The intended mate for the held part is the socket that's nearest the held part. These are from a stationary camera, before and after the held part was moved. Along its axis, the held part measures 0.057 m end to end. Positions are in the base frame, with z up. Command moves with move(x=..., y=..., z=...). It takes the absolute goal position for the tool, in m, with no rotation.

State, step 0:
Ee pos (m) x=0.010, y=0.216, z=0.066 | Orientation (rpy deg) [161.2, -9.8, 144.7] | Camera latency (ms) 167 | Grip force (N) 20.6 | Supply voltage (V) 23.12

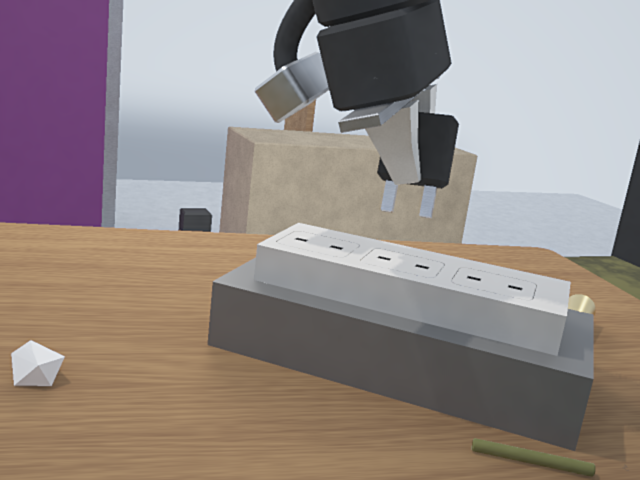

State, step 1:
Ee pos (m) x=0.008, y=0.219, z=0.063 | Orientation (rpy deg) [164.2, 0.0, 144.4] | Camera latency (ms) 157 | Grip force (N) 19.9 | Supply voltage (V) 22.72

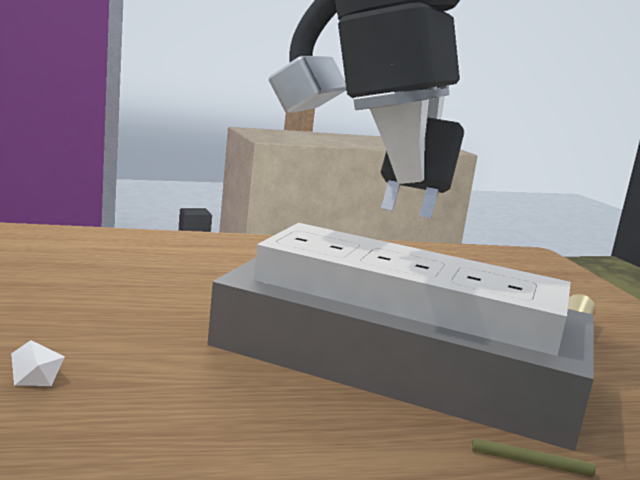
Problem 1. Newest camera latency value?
157 ms
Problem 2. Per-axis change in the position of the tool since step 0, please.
x=-0.002, y=0.003, z=-0.003
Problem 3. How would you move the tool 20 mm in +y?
move(x=0.008, y=0.239, z=0.063)
